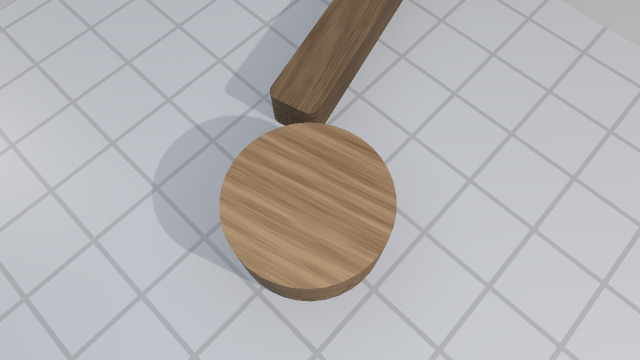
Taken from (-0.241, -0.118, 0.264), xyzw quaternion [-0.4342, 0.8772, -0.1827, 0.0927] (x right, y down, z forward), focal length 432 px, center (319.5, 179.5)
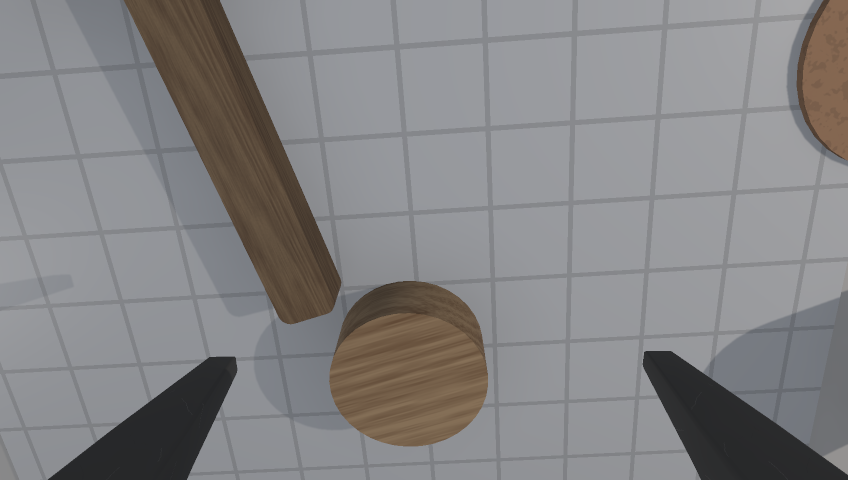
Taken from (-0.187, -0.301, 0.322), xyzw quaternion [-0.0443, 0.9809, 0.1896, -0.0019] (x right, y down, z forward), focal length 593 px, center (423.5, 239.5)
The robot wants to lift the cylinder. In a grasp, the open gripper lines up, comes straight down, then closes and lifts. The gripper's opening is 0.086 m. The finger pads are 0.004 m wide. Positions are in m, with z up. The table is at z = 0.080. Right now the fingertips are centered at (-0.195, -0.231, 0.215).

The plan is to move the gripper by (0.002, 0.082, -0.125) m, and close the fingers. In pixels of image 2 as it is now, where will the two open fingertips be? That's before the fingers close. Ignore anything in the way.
(320, 360) and (508, 358)

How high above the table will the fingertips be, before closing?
0.010 m

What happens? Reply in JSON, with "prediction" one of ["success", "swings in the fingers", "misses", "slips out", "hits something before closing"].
{"prediction": "success"}

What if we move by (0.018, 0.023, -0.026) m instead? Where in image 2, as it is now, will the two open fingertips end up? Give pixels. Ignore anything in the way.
(200, 376) and (523, 372)

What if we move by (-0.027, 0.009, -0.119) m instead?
(393, 221) and (607, 217)
